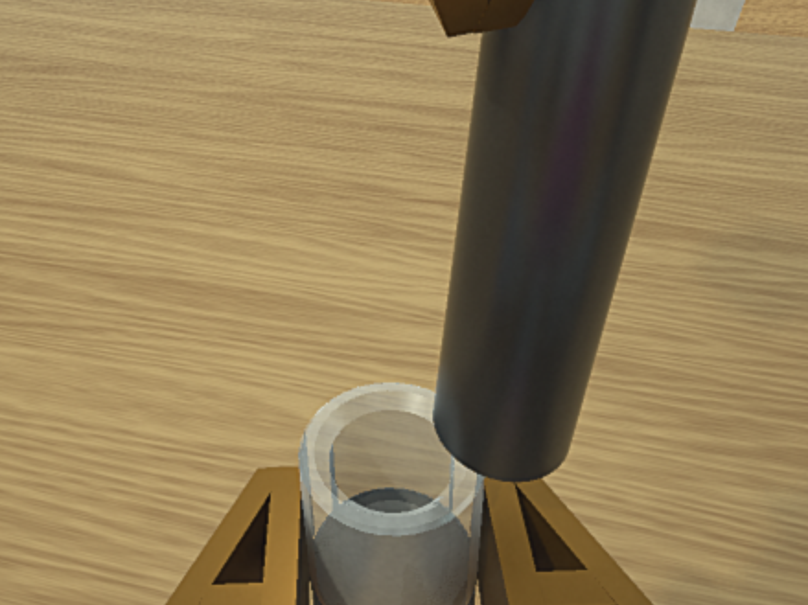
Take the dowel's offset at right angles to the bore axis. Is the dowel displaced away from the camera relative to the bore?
No
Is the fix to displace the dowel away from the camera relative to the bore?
Yes
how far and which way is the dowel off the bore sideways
10 mm right
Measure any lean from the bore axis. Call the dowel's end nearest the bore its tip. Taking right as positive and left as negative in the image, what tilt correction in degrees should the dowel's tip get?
4°
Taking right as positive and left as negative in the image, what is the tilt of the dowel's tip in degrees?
-4°
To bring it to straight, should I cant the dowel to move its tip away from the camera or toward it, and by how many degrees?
Tip toward the camera, 2°
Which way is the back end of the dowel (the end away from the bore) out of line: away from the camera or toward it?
Toward it
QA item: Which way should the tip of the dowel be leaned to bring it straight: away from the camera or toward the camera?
The tip should be leaned 2° toward the camera.
